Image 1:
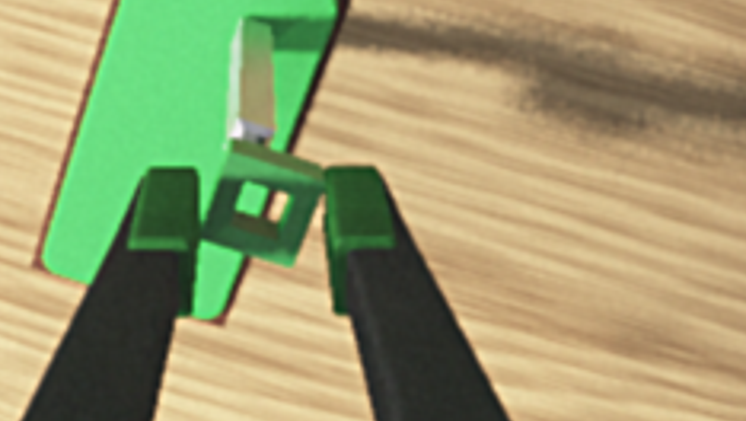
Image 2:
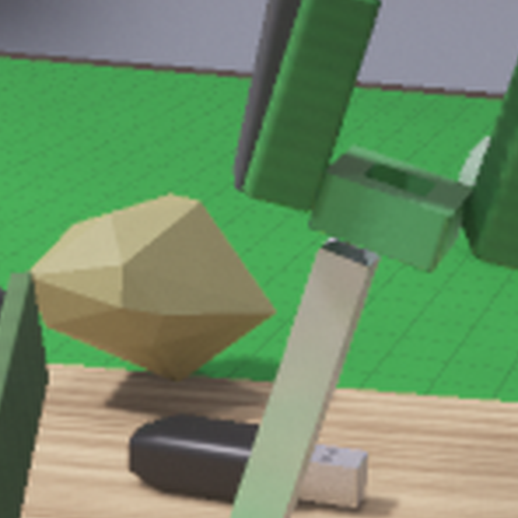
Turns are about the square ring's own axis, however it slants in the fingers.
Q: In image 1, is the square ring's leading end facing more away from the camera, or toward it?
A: Away

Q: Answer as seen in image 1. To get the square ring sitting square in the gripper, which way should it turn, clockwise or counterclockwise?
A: Counterclockwise
